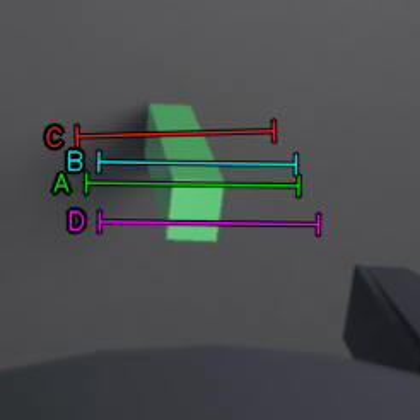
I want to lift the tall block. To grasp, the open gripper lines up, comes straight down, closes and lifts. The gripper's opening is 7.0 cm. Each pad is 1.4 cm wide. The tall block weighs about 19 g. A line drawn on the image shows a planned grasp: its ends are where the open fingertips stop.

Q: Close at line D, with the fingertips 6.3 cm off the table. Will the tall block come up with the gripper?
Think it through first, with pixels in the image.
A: Open fingertips: (99, 221) and (318, 224)
Way in: clear.
Between the pads: nothing. They close 0.3 cm short of it.
Answer: No.
